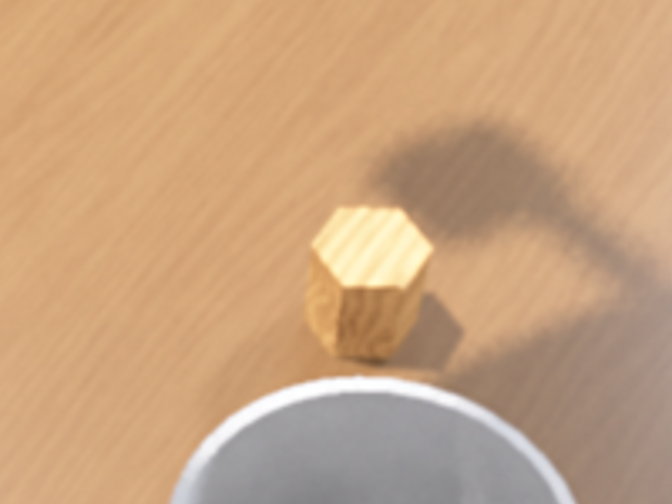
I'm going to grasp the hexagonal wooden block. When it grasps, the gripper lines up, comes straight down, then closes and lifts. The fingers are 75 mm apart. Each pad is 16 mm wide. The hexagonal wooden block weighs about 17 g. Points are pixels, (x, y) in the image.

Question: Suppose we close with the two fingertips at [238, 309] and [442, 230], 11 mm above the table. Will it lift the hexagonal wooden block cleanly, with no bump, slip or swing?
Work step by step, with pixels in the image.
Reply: Way in: clear.
The fingers overlap it by 22 mm from their tips.
Width at the pads: 31 mm
Once gripped, the pads press on it head-on.
Weight: about 17 g
Center of mass: [365, 284], 12 mm horizontally from the middle of where it's gripped
The pads can hold that.
Answer: Yes.
